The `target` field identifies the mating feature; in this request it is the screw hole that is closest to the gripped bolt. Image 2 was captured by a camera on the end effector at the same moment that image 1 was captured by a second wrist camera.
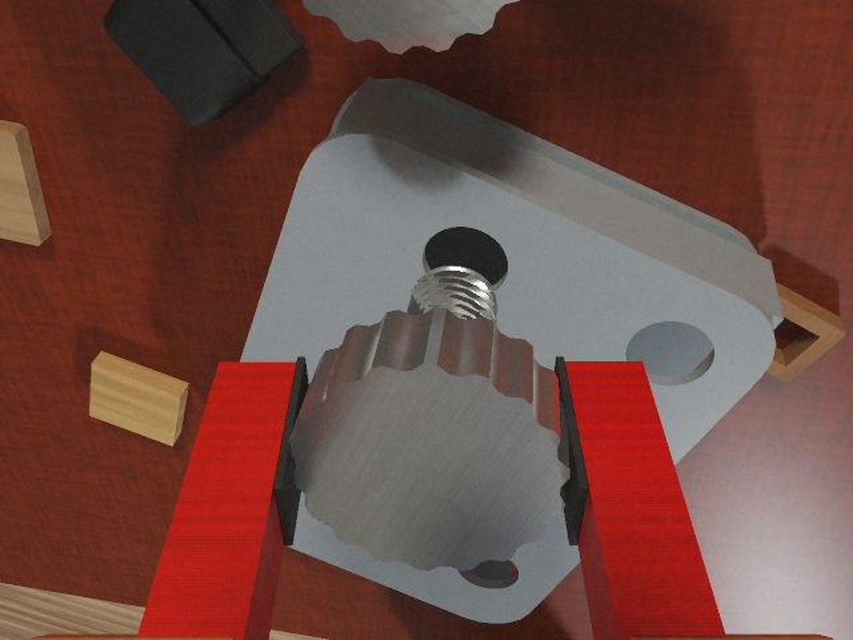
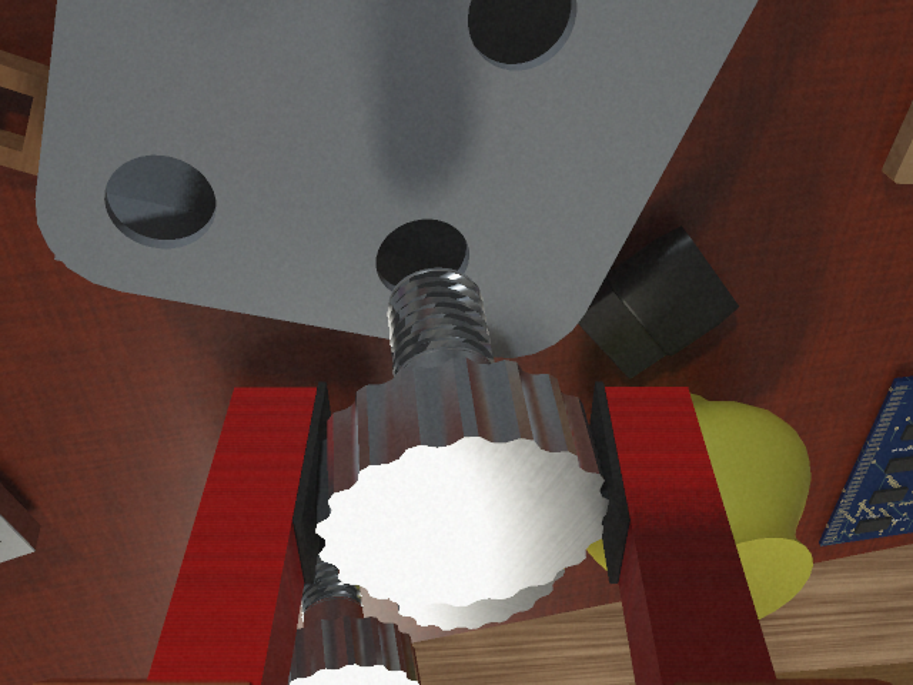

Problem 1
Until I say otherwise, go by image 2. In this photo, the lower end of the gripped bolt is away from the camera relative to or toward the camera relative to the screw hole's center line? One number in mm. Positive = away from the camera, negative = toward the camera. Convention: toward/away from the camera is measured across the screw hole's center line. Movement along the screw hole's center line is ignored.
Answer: 0

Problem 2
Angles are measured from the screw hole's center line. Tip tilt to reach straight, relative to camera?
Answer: 4° away from the camera.

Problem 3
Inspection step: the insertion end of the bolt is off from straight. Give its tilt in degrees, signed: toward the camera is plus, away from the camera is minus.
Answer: 4°

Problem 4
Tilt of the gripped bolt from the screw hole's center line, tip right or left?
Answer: Right
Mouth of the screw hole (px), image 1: [464, 263]
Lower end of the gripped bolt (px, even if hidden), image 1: [454, 301]
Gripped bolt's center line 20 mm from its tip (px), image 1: [443, 367]
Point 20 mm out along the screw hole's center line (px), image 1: [446, 329]
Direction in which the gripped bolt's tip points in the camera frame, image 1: [0.11, -0.55, 0.83]
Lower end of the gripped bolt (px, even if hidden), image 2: [434, 301]
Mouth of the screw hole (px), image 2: [423, 260]
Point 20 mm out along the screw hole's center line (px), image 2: [443, 329]
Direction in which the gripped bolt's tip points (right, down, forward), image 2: [-0.11, -0.70, 0.71]
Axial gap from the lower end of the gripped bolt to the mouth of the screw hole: 12 mm
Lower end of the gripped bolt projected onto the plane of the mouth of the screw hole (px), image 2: [422, 261]
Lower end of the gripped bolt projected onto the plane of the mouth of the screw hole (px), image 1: [465, 262]

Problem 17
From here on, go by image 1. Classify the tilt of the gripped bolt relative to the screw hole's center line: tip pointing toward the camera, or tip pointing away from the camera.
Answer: Away

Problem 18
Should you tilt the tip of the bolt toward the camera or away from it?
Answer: toward

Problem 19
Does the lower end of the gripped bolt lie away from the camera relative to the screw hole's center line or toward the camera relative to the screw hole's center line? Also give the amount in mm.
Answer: 0 mm
